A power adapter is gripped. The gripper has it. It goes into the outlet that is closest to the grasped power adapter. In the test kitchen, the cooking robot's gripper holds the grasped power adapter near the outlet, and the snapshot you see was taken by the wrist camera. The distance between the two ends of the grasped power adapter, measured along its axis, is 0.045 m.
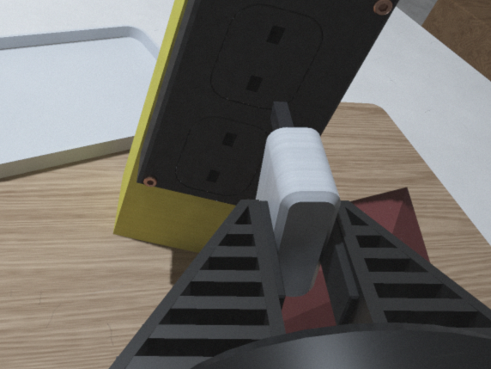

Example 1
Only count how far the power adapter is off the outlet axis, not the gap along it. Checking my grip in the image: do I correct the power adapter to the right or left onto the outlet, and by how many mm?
Right, 0.6 mm
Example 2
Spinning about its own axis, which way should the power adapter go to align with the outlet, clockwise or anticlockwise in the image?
It should go clockwise.
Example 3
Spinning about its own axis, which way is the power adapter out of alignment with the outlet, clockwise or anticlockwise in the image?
It's out anticlockwise.
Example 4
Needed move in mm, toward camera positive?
0.7 mm
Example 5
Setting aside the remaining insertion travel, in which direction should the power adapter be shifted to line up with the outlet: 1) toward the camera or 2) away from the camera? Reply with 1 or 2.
1
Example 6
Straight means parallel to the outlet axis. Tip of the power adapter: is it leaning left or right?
Left.
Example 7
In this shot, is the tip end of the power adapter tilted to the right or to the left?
It's tilted to the left.
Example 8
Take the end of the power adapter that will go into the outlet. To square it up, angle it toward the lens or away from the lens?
Away from the lens
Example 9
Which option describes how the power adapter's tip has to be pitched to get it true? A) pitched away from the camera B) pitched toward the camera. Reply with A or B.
A
